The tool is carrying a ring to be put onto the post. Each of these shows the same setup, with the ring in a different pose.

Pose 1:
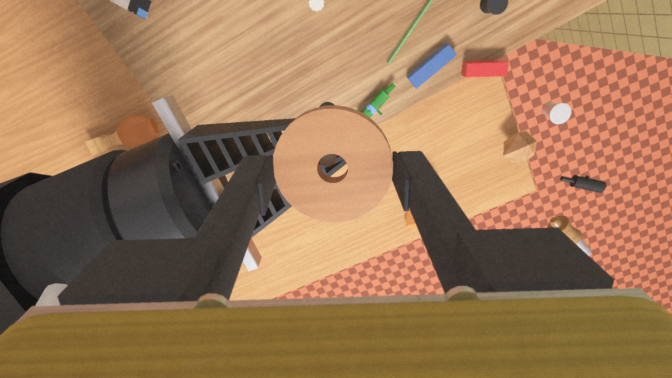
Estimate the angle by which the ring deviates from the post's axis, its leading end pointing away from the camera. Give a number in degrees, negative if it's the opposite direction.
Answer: 0
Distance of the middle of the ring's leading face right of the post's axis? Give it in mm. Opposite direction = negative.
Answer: +2.5
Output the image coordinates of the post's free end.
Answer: (327, 158)
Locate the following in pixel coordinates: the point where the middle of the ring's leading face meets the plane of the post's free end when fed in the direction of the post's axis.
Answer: (333, 155)

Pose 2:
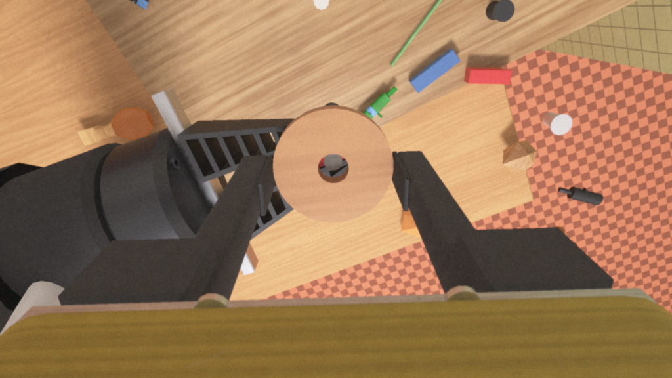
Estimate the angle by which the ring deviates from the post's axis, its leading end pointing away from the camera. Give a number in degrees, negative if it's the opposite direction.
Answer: 0
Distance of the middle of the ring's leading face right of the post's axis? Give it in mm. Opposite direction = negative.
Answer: 0.0
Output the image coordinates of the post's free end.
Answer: (333, 161)
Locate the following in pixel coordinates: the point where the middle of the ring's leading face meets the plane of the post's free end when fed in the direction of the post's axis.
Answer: (333, 161)

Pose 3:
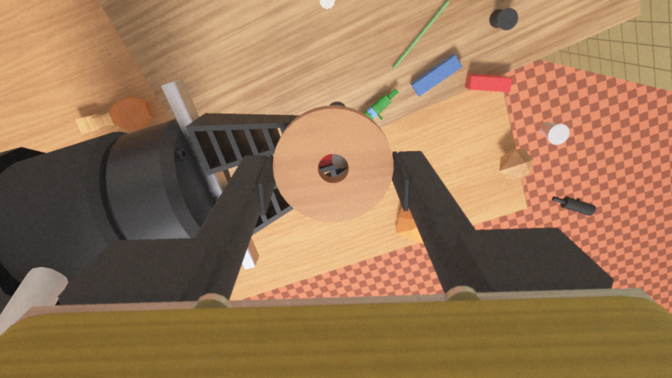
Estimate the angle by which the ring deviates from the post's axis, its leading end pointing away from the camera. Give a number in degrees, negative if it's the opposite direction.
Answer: 0
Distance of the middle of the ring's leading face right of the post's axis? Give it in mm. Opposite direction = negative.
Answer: -2.9
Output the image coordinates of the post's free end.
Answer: (341, 159)
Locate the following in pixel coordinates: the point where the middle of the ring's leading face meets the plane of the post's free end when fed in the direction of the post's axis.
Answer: (333, 160)

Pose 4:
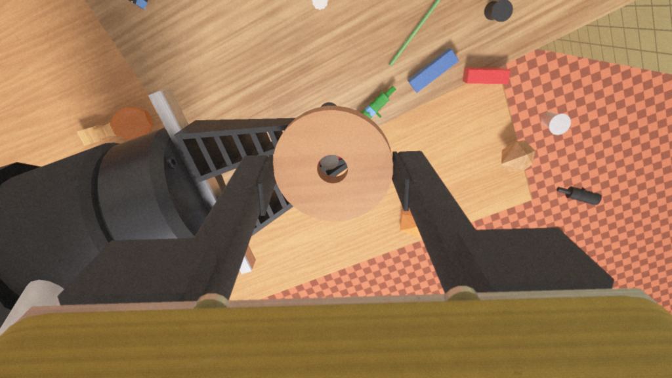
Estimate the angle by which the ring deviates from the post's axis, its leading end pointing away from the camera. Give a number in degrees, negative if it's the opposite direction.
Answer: -3
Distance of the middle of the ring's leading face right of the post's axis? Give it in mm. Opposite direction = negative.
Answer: +1.6
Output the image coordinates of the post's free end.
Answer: (329, 160)
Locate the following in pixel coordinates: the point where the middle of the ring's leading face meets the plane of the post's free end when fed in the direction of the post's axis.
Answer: (333, 160)

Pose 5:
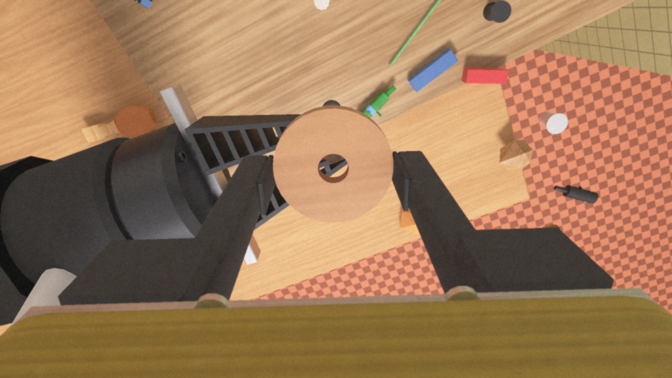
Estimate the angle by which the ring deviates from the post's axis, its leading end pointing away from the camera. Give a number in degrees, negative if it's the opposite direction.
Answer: 0
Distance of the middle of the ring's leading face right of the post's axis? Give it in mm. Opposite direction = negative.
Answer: 0.0
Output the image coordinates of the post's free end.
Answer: (333, 154)
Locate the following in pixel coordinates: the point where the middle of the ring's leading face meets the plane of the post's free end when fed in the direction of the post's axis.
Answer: (332, 154)

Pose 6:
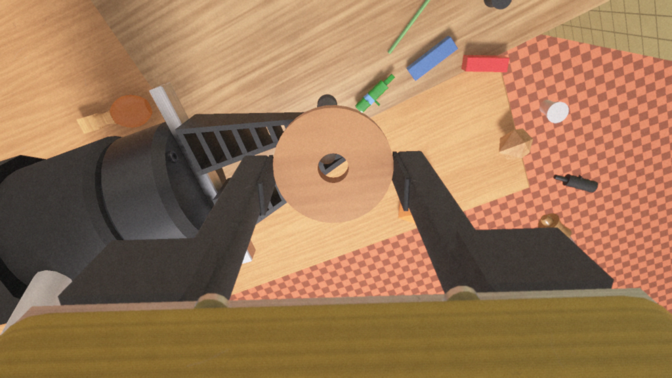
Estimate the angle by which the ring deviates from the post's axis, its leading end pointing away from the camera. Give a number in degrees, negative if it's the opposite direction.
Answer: +4
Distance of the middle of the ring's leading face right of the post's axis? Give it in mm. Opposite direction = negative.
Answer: +2.4
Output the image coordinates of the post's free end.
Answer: (326, 155)
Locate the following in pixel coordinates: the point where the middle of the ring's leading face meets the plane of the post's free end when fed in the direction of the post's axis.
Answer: (333, 156)

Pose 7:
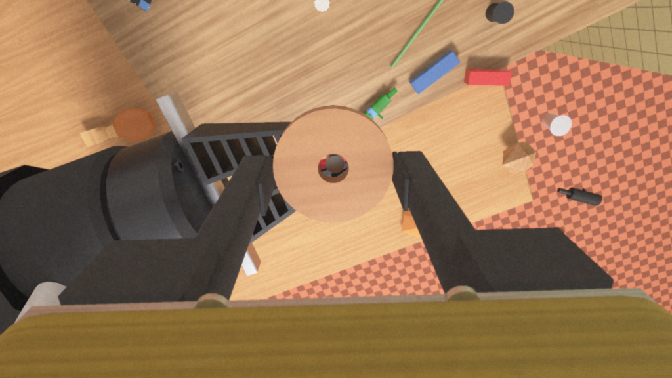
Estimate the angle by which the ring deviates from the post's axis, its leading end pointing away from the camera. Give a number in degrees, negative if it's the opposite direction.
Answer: 0
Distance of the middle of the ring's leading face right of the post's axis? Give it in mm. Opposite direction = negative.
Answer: -0.7
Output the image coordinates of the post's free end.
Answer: (335, 164)
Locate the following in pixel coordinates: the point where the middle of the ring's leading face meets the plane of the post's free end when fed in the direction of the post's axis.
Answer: (333, 159)

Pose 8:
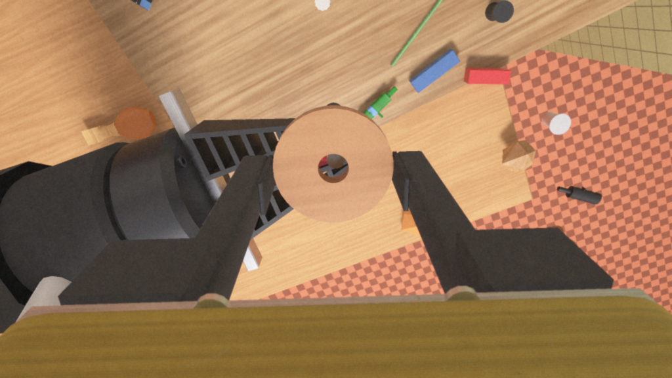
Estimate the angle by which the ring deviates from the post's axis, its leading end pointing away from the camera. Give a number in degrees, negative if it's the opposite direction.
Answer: 0
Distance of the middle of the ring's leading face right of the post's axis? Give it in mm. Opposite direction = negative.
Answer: -1.0
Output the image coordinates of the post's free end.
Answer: (335, 160)
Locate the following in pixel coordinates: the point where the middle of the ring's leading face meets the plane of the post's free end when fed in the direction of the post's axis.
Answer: (333, 157)
